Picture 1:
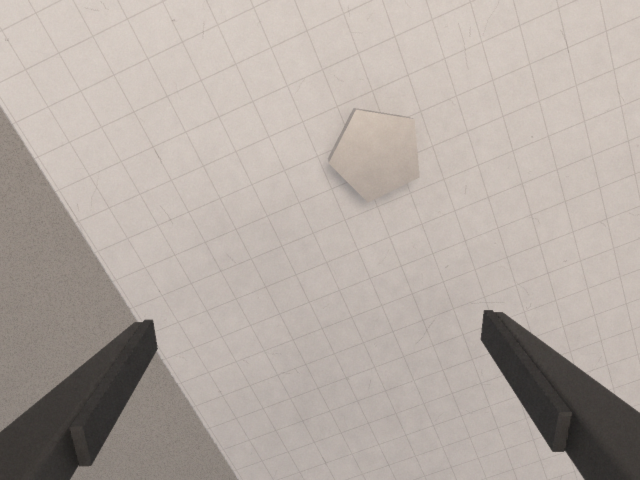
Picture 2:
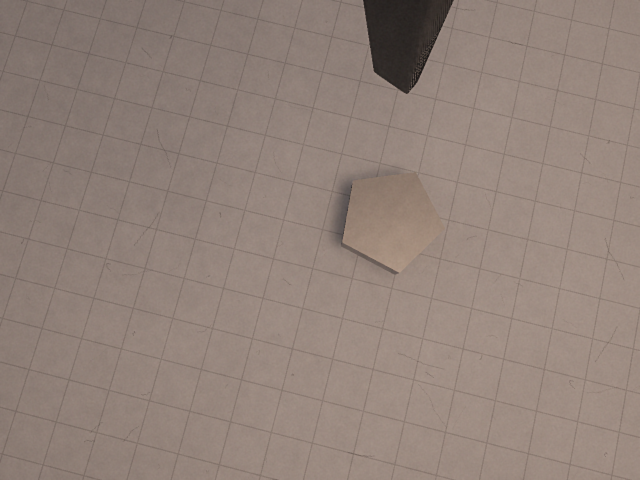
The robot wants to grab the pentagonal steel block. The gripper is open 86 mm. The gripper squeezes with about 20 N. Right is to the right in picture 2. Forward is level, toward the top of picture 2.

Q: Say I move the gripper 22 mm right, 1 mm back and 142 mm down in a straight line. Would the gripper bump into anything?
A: No
